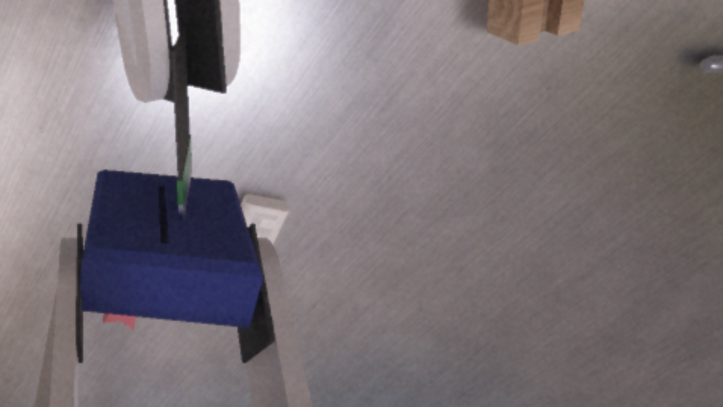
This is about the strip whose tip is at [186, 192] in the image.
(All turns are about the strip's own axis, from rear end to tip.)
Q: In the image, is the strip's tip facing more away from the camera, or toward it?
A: away
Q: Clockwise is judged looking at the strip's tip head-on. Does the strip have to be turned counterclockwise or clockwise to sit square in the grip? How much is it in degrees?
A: clockwise, 27°
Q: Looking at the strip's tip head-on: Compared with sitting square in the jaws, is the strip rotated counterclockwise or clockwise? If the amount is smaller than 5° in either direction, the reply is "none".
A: counterclockwise
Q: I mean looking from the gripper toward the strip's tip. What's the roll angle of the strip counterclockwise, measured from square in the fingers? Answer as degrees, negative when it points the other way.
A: -27
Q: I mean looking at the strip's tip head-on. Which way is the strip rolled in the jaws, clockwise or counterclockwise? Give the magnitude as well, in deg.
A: counterclockwise, 27°
